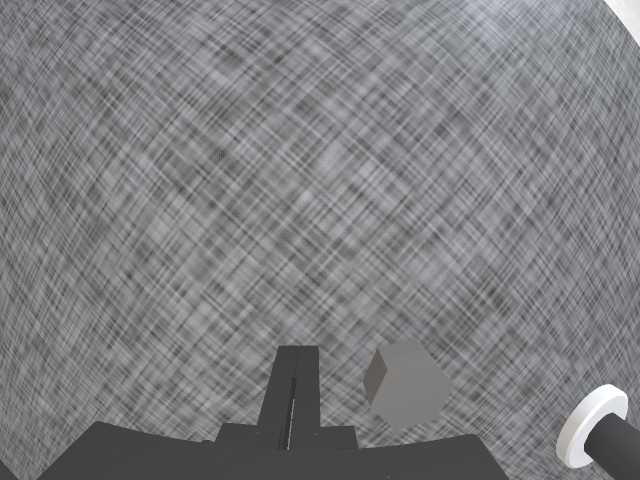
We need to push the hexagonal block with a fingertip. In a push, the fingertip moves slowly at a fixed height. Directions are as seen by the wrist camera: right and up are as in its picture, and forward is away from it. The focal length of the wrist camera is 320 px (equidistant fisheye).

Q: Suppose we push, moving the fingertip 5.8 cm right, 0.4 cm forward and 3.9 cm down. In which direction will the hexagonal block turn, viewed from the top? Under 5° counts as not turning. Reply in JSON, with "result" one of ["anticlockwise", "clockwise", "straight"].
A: {"result": "anticlockwise"}

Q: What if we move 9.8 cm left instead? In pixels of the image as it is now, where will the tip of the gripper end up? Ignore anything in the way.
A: (142, 343)
